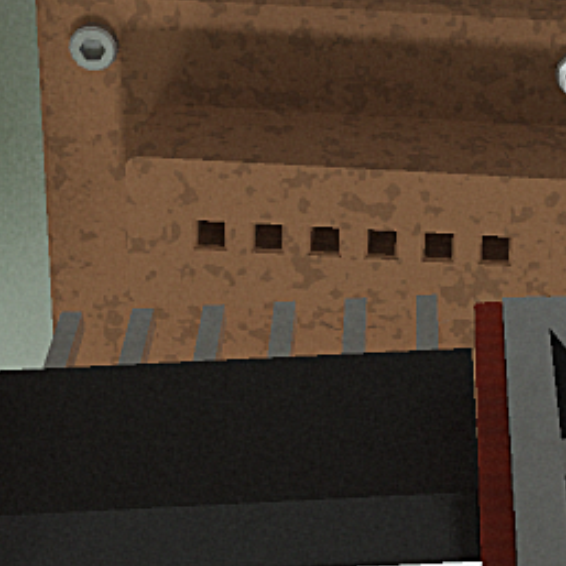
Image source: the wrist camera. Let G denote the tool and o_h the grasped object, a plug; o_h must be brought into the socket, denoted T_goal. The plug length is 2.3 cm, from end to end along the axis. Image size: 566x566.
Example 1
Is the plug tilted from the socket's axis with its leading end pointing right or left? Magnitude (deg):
Left, 3°
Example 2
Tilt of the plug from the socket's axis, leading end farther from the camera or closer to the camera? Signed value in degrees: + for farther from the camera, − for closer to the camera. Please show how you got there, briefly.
If it were straight, the plug would be seen about 32° from end-on
It's seen about 36° from end-on
Its rear end leans 36 - 32 = 4° farther from the camera, so its leading end points closer to the camera
Final answer: -4
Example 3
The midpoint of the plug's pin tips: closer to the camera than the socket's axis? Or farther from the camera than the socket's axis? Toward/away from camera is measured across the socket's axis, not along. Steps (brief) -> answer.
Leading end at [250, 311], socket at [353, 242]
Gap along the axis ≈ 26.0 mm
Pushed straight in, it lands at [291, 155]
Its miss has a component of 73.6 px closer to the camera
Scale that way ≈ 10.09 px/mm
Offset = 73.6 / 10.09 = 7.3 mm
Final answer: Closer
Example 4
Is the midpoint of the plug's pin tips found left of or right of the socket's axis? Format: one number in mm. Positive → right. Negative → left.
-6.9
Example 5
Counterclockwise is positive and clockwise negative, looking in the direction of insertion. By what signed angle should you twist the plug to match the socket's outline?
-5°
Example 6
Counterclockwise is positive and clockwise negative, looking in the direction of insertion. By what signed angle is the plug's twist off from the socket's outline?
+5°
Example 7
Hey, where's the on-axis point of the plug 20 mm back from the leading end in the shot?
[221, 506]
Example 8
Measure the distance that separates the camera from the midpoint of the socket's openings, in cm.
14.4 cm
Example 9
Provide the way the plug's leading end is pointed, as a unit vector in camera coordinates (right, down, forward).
[-0.04, -0.46, 0.89]
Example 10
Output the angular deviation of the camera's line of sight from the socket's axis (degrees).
29°
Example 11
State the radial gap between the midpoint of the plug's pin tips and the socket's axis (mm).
10.0 mm
